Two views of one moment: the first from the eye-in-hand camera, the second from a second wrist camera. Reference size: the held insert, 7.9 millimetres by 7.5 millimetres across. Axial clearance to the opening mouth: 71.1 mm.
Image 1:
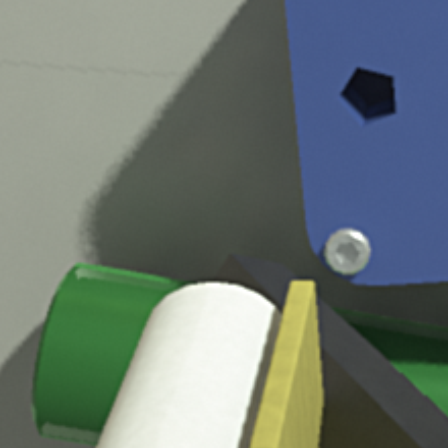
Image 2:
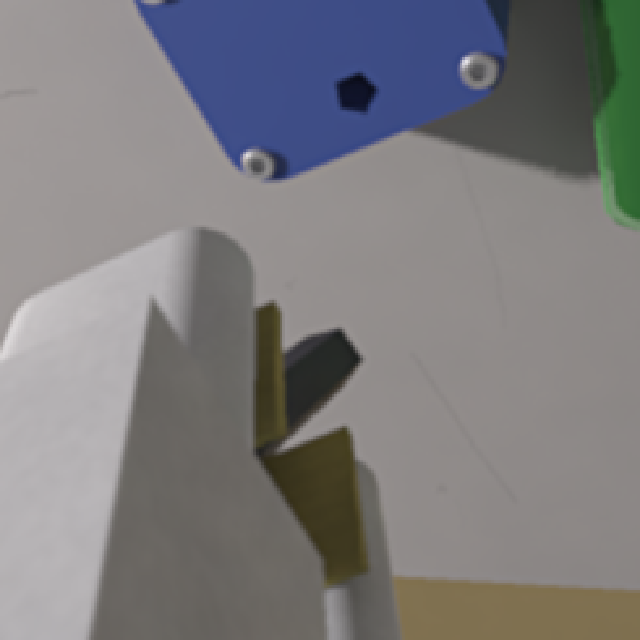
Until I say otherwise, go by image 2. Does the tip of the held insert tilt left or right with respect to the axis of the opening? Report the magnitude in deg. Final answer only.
Right, 15°
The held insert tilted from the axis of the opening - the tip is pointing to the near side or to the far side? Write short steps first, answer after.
Tip at [332, 357]
10 mm back along its center line: [304, 380]
If it were straight, that would be at [317, 410]
The difference has a component of 19.3 px to the near side
At about 6.52 px/mm, that's 19.3 / 6.52 = 3.0 mm
Its tail end leans asin(3.0 / 10) = 17° that way, so its tip points to the far side
Answer: Far side
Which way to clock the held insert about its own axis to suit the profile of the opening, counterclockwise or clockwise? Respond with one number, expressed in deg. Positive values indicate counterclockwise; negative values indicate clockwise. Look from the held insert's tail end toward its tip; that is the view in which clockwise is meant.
3
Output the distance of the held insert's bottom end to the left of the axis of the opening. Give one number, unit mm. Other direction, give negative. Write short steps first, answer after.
Tip at [332, 357], opening at [356, 93]
Gap along the axis ≈ 71.1 mm
Pushed straight in, it lands at [399, 114]
Its miss has a component of 47.5 px right
Scale that way ≈ 5.59 px/mm
Offset = 47.5 / 5.59 = 8.5 mm
Answer: -8.5
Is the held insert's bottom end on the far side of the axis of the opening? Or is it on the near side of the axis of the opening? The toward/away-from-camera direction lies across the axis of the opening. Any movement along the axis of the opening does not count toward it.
Far side
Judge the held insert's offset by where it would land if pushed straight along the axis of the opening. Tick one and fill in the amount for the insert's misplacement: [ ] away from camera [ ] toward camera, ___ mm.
Away from camera, 1.4 mm
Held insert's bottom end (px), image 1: [246, 293]
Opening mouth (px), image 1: [369, 96]
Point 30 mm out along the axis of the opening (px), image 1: [352, 139]
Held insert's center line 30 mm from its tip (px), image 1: [355, 411]
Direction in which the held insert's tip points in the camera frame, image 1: [-0.41, -0.23, 0.88]
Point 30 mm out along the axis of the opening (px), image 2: [327, 171]
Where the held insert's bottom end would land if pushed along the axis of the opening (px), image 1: [322, 136]
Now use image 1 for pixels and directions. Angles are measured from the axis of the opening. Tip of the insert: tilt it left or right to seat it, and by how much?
Right by 23°
